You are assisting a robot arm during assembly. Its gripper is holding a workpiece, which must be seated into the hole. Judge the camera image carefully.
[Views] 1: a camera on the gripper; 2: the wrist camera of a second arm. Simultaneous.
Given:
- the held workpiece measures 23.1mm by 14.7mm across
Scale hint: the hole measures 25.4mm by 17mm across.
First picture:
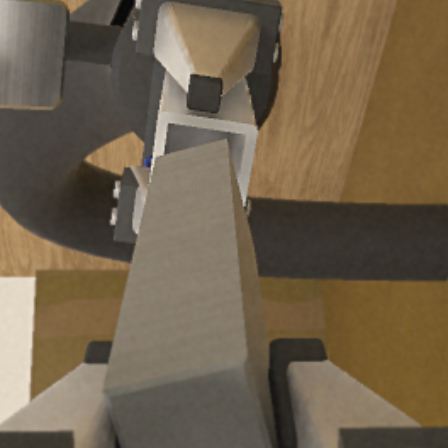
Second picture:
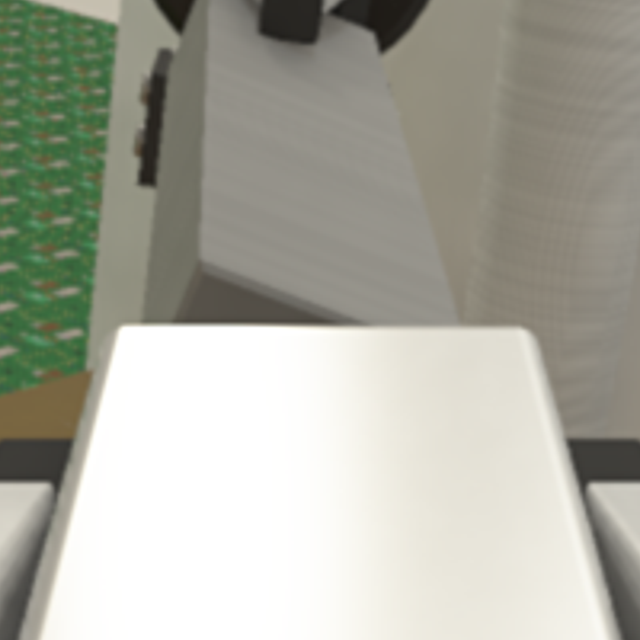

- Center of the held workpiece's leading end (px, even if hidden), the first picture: (205, 201)
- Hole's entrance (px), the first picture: (198, 185)
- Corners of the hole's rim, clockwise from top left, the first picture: (167, 122), (246, 134), (227, 245), (152, 234)
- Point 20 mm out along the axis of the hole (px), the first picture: (198, 214)
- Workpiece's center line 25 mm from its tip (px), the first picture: (205, 236)
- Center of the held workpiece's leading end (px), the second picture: (301, 395)
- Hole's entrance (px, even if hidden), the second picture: (319, 469)
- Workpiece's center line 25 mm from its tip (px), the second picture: (291, 281)
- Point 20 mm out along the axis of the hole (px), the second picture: (319, 360)
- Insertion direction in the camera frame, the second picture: [0.00, 0.41, -0.91]
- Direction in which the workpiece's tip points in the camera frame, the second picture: [0.05, 0.43, -0.90]
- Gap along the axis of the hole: 15.9 mm
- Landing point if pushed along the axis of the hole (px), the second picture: (299, 486)
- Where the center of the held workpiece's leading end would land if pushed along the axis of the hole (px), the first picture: (205, 180)
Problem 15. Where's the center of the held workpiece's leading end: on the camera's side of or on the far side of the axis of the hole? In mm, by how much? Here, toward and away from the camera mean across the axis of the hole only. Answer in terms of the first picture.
1.3 mm to the camera's side
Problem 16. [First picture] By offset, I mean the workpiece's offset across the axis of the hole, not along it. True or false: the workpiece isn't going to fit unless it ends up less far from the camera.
False
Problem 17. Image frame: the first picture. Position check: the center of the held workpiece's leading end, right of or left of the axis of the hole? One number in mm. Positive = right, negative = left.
1.5
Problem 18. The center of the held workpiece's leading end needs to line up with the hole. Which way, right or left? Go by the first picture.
Left
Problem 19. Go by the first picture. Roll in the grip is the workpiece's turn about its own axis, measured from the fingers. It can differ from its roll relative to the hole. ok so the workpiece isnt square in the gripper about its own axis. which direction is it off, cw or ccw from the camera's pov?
ccw
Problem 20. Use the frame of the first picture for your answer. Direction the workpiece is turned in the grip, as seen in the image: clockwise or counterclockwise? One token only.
counterclockwise
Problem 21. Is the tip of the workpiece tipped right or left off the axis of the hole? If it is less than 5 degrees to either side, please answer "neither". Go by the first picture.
neither
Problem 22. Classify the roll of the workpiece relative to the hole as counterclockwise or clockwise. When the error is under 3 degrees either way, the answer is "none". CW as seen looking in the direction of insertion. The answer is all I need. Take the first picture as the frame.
Counterclockwise
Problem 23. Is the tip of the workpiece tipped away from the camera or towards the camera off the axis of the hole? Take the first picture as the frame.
Away
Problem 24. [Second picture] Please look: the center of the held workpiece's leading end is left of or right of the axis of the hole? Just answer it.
Left
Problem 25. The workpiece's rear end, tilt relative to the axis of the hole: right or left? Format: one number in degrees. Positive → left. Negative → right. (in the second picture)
3
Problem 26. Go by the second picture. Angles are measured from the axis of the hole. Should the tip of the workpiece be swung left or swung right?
It should be swung left.
